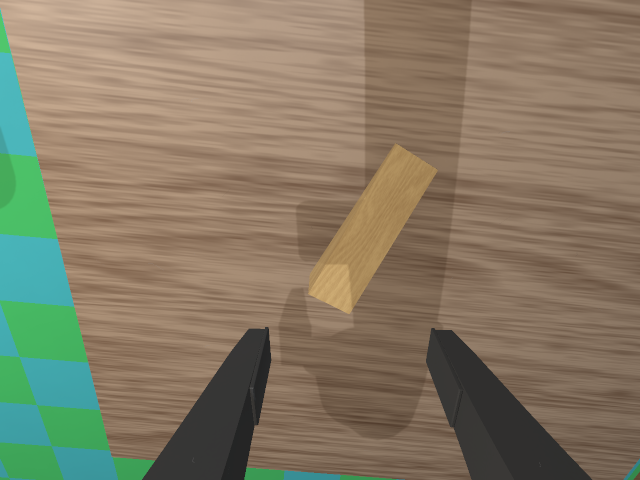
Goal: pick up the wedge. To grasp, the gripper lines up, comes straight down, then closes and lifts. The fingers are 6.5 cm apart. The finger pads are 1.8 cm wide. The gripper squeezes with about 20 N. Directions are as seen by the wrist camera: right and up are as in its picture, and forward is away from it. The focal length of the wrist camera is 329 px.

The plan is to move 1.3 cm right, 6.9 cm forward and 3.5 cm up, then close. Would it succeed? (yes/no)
no
